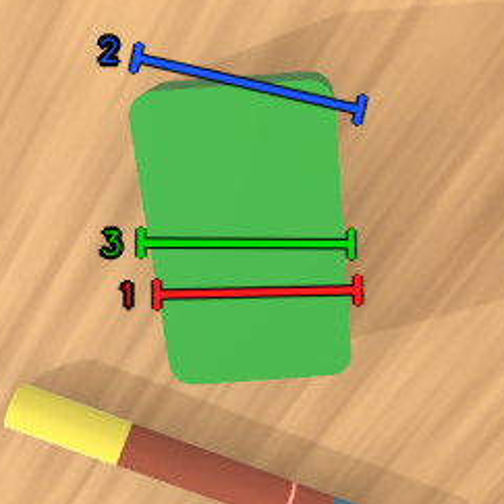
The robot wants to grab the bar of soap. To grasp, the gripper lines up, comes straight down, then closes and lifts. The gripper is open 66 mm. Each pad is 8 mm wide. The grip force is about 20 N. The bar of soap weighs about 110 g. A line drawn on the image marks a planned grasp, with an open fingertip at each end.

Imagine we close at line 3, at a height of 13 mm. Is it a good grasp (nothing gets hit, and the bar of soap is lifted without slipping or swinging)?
Yes
